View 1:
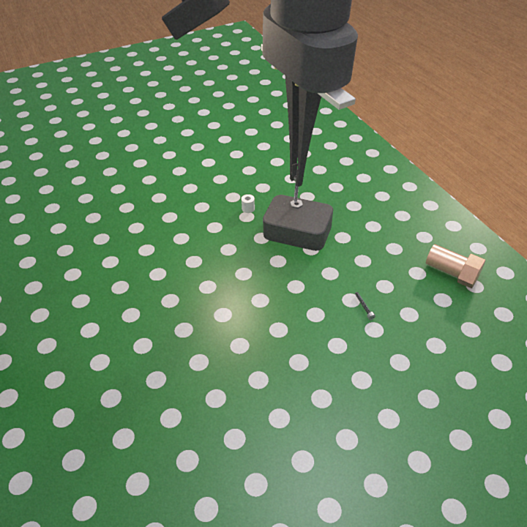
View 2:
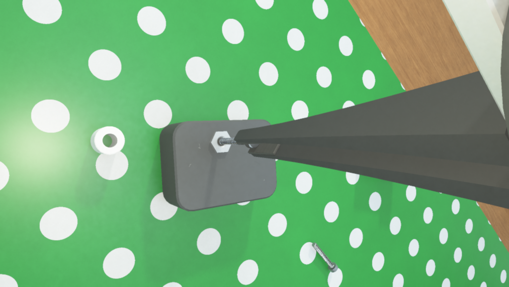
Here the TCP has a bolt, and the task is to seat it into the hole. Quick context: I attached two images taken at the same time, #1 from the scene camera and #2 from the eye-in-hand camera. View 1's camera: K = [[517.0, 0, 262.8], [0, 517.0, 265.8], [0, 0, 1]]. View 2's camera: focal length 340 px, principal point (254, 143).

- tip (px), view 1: (295, 200)
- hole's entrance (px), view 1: (296, 203)
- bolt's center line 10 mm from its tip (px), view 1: (296, 193)
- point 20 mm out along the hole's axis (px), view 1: (297, 189)
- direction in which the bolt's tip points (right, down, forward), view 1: [-0.02, 0.67, 0.75]
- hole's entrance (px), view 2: (222, 141)
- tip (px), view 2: (221, 141)
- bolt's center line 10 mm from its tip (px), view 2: (230, 141)
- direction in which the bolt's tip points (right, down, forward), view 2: [-0.58, 0.00, 0.82]
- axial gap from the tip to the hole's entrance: 0.0028 m
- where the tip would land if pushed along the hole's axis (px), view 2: (219, 141)
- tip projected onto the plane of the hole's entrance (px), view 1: (295, 202)
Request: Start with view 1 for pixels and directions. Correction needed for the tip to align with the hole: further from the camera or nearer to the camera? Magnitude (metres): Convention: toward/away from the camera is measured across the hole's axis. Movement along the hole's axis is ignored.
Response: nearer, 0.0008 m
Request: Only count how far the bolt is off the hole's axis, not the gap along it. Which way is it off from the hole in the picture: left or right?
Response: Left
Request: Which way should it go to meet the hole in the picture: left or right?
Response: Right
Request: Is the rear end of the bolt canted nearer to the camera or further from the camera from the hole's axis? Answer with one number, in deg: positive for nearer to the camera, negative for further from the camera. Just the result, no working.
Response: 1
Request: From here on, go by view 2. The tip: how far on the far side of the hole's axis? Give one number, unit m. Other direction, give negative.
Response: -0.0015
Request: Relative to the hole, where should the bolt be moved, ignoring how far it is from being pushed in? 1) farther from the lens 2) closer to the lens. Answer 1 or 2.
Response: 1
